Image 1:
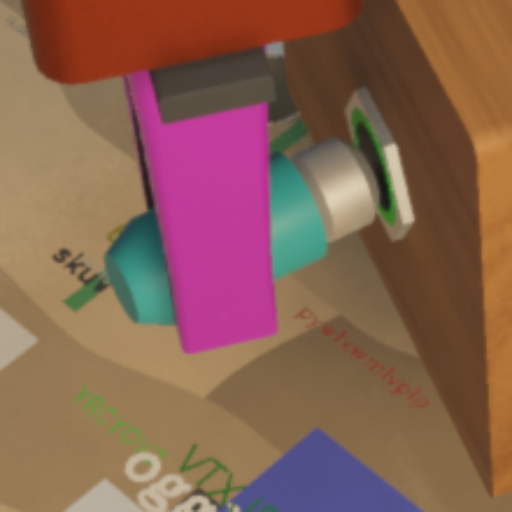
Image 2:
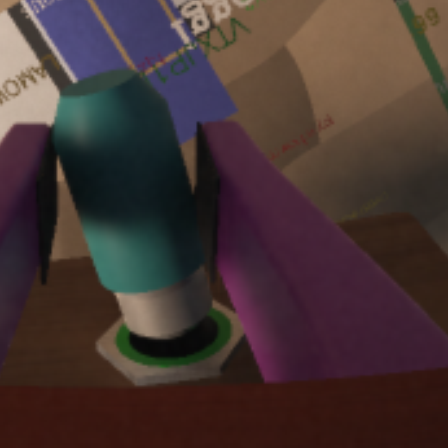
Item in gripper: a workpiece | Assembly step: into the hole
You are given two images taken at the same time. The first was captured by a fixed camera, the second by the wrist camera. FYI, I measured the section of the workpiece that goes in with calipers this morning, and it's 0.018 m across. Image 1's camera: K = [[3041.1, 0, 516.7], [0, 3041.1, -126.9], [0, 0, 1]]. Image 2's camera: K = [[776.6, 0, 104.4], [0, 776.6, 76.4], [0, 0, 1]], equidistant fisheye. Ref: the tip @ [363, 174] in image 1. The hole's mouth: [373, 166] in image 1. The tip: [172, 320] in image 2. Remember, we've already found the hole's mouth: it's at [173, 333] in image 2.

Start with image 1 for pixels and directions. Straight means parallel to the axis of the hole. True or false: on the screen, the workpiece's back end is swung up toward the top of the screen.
False
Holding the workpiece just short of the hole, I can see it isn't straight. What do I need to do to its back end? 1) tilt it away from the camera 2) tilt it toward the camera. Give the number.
1
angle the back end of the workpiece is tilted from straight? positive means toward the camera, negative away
+6°
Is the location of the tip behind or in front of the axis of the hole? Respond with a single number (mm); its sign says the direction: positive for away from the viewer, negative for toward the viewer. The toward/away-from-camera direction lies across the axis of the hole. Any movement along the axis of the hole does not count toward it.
1
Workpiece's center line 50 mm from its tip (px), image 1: [128, 285]
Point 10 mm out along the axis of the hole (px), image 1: [324, 182]
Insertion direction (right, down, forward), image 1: [0.92, -0.28, 0.27]
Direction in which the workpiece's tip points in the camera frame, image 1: [0.85, -0.37, 0.37]
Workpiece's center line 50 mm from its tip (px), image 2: [100, 90]
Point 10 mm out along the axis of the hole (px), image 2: [168, 291]
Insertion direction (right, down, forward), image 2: [0.14, 0.96, 0.23]
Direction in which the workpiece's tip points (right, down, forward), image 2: [0.29, 0.93, 0.22]
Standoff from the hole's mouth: 2 mm
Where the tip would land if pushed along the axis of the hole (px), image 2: [173, 329]
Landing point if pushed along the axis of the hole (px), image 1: [374, 170]
